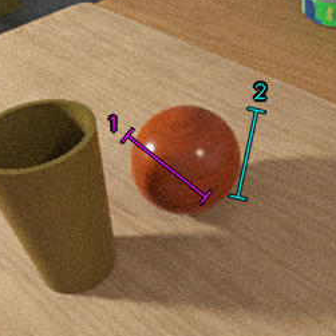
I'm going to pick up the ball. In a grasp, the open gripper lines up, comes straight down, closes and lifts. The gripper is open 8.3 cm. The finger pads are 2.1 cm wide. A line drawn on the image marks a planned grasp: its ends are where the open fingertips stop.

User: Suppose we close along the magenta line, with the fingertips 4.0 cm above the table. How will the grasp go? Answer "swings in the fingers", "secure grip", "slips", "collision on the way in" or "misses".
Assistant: secure grip
